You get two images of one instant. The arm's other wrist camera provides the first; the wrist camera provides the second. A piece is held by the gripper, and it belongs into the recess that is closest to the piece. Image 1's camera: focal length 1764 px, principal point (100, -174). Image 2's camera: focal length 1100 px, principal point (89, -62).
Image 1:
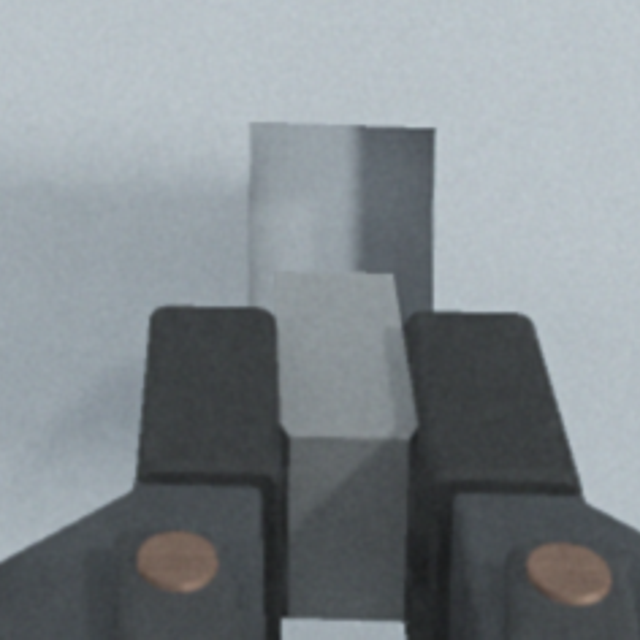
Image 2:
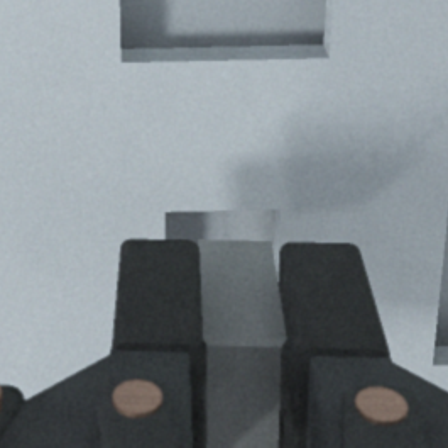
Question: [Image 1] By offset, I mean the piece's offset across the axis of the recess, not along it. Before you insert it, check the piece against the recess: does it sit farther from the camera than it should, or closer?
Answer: Farther
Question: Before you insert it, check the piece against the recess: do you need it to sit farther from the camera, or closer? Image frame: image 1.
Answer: Closer
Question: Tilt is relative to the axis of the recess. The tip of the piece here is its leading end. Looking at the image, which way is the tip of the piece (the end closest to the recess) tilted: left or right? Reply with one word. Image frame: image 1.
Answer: left
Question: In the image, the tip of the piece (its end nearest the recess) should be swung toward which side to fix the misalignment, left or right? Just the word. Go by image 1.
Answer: right
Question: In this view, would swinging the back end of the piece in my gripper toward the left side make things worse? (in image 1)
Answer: No
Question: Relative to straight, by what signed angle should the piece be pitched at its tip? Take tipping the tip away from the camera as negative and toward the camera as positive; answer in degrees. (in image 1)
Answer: -5.1°
